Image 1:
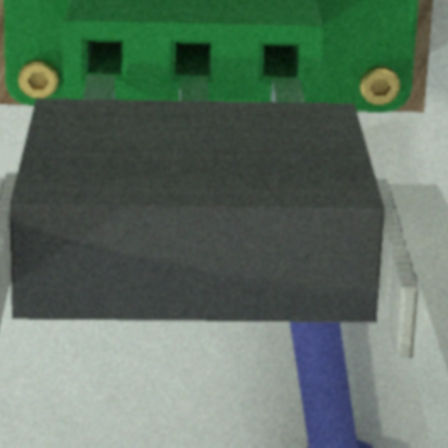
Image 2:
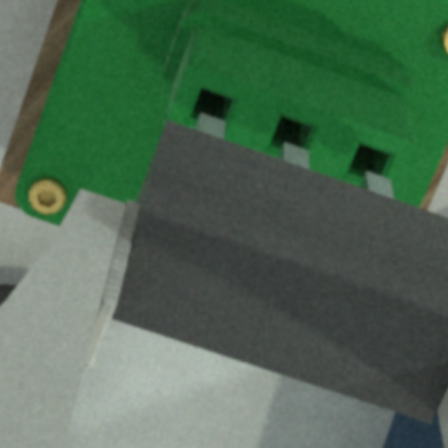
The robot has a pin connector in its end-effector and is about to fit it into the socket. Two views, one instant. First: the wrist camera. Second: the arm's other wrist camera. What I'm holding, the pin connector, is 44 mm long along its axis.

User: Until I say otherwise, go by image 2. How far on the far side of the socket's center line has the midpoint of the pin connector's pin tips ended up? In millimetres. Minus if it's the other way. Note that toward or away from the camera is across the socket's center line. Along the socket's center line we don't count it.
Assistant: 0
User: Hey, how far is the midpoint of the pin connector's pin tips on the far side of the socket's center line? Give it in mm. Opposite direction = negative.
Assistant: 0
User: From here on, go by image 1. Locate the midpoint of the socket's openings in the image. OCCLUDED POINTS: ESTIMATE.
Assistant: [192, 61]
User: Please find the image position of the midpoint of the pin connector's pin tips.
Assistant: [193, 89]
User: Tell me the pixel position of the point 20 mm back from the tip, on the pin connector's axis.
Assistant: [194, 157]
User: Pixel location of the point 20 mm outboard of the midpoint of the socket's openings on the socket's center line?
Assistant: [193, 122]
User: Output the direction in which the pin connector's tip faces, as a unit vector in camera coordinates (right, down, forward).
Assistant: [-0.03, -0.30, 0.95]
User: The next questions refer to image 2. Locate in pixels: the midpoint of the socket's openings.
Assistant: [290, 138]
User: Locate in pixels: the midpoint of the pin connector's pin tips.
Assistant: [291, 157]
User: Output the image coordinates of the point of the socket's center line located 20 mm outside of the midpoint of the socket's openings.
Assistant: [291, 196]
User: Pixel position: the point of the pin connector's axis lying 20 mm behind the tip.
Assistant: [291, 220]
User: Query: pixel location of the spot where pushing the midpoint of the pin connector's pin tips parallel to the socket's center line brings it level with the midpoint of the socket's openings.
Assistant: [291, 134]
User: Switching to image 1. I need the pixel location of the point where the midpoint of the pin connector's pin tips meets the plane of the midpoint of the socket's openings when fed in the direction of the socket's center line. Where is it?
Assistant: [193, 64]
